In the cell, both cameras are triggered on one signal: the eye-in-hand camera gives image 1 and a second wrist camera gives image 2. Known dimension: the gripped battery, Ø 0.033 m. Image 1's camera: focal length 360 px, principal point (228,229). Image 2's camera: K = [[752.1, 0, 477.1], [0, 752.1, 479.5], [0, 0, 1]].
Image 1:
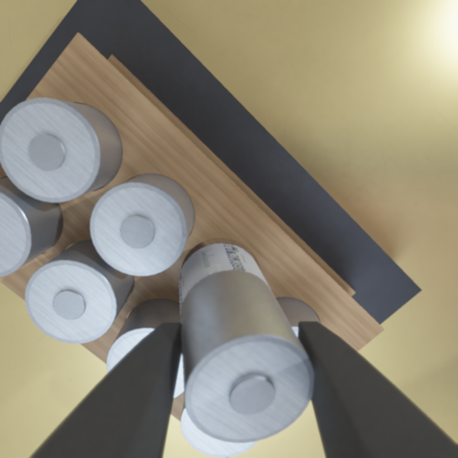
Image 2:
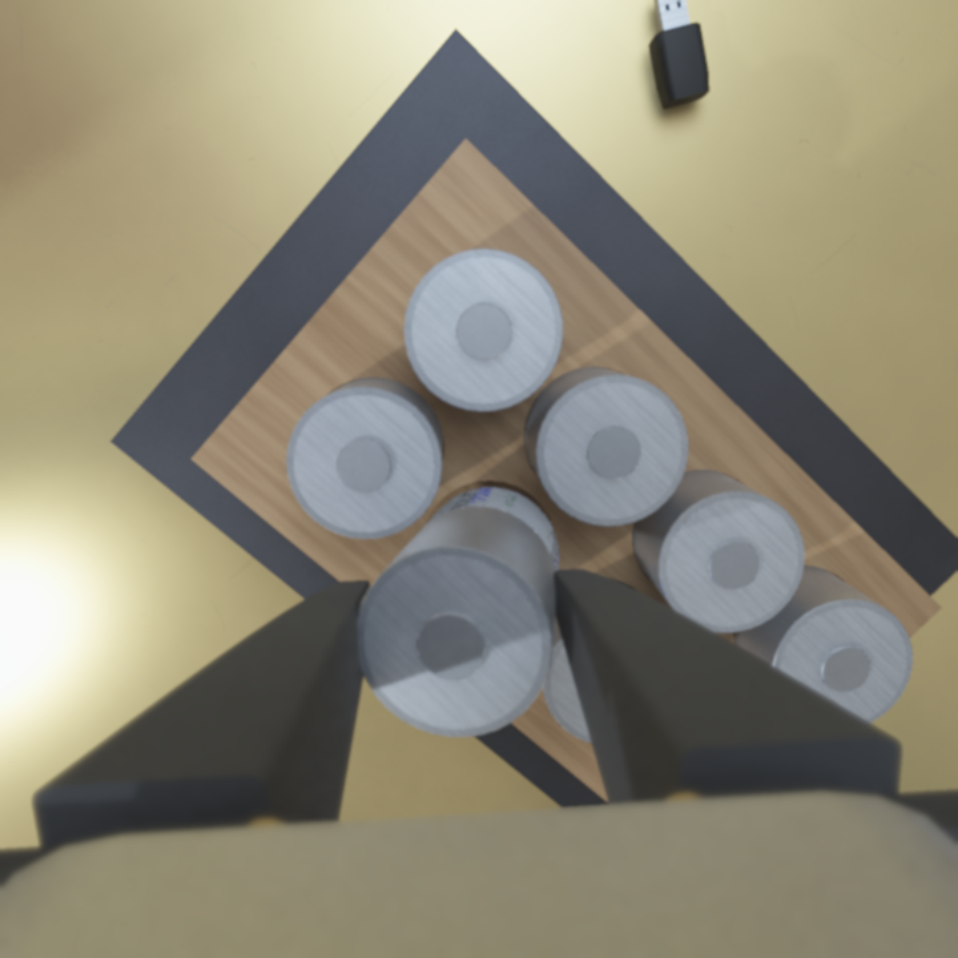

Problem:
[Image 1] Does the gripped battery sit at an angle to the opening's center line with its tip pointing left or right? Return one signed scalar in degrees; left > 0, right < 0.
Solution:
9
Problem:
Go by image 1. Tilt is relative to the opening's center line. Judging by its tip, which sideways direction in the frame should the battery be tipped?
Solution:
Right
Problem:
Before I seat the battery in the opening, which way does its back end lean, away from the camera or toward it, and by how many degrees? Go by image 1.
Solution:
Away from the camera, by 3 degrees.
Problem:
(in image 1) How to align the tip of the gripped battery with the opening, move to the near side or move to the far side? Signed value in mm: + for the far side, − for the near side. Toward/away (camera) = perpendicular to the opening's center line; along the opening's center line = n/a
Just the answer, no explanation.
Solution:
0.2
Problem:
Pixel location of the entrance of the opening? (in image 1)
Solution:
(220,276)
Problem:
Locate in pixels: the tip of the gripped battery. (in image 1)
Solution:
(219,281)
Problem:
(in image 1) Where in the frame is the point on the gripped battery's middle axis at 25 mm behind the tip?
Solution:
(229,314)
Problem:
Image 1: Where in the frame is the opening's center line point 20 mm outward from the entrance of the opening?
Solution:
(219,297)
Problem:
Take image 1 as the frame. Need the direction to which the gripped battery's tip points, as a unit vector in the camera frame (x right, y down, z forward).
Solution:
[-0.15, -0.32, 0.94]
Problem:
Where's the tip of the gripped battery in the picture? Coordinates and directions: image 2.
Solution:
(490,553)
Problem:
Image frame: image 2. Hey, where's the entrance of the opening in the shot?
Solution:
(488,546)
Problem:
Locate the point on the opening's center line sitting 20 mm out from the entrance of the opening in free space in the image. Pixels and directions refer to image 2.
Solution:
(493,571)
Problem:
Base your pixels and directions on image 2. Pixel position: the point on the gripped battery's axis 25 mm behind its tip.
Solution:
(478,582)
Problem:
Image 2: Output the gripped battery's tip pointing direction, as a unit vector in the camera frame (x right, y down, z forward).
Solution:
[0.12, -0.15, 0.98]
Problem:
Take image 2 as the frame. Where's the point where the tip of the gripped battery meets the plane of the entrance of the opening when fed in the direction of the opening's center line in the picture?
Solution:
(489,547)
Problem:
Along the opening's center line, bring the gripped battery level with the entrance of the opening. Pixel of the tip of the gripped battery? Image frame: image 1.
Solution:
(220,275)
